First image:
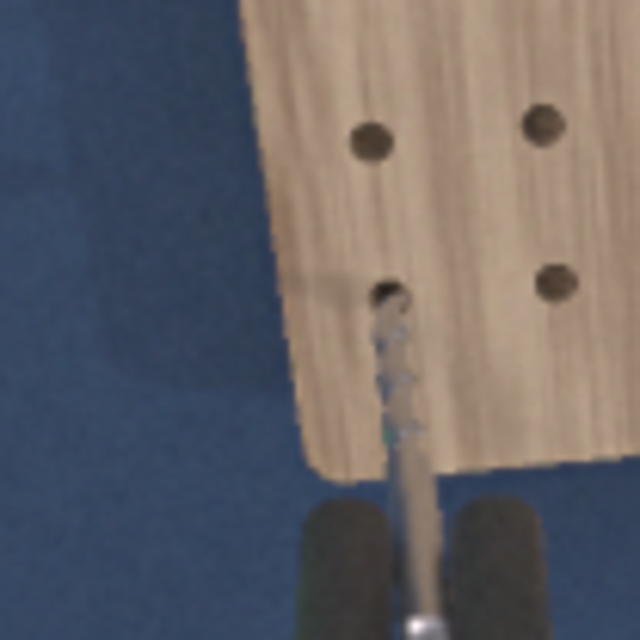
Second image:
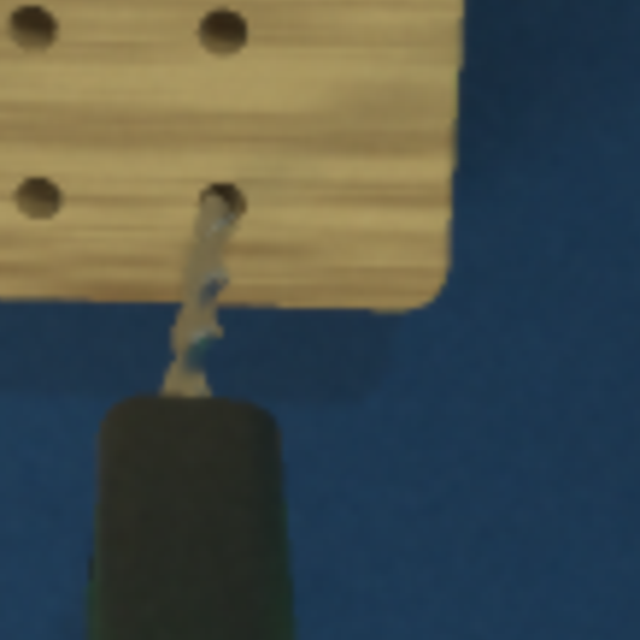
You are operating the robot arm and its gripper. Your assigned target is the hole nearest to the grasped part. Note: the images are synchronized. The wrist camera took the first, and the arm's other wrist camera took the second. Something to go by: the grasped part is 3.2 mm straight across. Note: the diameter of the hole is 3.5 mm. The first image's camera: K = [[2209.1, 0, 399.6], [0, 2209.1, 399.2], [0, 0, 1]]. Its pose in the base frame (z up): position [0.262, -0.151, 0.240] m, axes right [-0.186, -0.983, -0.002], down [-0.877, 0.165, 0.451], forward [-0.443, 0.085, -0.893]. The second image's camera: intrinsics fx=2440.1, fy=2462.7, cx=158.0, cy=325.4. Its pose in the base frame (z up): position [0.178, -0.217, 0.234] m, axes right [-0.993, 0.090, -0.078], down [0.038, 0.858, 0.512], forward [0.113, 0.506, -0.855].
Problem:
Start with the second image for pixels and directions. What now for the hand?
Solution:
Swing the grasped part's tail end 3 degrees to the far side, pivoting on its leading end. Then slide it straight in.

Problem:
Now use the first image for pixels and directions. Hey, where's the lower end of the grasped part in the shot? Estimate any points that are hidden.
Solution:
(390, 304)

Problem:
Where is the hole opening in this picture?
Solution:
(389, 299)

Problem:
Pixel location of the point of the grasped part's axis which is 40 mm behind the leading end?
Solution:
(418, 555)

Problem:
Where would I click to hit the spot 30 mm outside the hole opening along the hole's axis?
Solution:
(386, 484)

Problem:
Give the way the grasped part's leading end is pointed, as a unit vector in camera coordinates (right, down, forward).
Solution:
[-0.05, -0.43, 0.90]

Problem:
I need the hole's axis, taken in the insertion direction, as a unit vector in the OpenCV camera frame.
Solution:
[0.00, -0.45, 0.89]

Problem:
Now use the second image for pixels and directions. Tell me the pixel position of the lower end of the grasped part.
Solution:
(220, 211)

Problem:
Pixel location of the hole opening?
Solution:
(222, 204)

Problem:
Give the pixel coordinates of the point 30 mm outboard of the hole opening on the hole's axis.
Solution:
(194, 438)

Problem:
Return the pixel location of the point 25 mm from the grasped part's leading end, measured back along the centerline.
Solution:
(189, 384)

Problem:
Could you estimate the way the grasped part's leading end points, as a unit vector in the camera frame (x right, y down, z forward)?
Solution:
[0.10, -0.47, 0.88]

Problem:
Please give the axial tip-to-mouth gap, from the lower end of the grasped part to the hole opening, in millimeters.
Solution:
1.2 mm

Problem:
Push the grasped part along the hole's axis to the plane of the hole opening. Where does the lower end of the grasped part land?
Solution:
(220, 203)

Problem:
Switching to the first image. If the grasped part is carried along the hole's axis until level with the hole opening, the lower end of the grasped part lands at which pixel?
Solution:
(390, 298)

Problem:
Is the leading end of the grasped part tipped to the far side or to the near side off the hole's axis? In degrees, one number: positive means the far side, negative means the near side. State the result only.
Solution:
1
